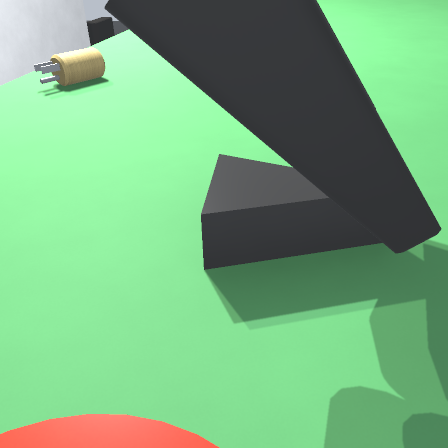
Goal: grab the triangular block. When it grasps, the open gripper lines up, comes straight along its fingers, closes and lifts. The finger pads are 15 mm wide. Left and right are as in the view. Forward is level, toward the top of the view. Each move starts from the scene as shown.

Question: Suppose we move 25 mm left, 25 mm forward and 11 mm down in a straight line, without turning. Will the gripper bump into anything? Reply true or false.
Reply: false

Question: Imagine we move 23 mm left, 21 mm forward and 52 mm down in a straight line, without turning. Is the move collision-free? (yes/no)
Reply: no

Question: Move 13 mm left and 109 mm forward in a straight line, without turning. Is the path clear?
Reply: Yes

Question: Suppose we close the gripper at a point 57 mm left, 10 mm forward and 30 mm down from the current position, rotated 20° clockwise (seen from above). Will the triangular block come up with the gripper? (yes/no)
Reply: yes

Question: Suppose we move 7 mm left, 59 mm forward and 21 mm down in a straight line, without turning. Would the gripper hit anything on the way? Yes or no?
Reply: Yes

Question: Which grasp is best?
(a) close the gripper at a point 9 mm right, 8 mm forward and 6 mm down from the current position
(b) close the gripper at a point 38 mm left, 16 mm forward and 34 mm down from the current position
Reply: (b)

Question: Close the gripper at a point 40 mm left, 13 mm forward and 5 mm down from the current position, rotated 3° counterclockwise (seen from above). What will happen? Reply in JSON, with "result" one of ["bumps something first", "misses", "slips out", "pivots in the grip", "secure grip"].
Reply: {"result": "misses"}

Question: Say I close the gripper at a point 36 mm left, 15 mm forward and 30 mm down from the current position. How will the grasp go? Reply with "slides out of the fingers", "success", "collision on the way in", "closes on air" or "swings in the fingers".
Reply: success

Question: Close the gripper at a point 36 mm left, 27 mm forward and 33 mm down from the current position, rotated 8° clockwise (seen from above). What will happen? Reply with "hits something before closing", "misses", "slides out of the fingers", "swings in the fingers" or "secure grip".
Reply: secure grip

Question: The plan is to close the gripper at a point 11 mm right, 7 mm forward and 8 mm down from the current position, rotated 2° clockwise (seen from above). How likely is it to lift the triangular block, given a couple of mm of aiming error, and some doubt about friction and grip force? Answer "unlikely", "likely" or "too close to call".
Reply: unlikely

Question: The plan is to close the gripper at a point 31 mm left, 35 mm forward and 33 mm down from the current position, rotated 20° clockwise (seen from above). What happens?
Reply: A finger hits the triangular block on the way in.

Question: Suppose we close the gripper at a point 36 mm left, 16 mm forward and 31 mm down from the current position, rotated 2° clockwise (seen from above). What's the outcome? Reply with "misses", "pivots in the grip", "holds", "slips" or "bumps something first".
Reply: holds
